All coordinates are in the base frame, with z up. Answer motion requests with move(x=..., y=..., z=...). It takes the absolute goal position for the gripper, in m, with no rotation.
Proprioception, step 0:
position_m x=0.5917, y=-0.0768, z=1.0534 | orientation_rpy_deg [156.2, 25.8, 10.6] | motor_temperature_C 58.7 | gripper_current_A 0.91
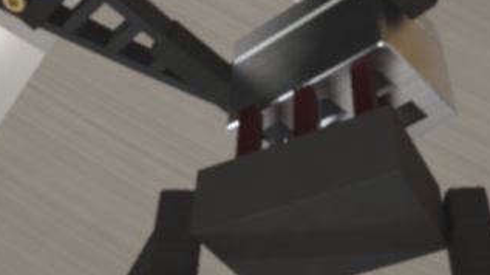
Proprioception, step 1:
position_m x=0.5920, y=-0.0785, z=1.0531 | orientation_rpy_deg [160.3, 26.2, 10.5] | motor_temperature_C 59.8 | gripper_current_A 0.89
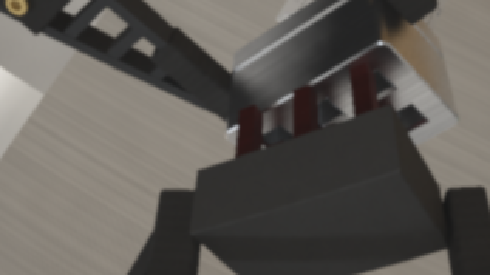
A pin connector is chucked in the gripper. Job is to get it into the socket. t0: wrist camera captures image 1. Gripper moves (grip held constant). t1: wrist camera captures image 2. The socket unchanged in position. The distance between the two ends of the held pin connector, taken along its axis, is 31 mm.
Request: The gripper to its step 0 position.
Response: move(x=0.5917, y=-0.0768, z=1.0534)
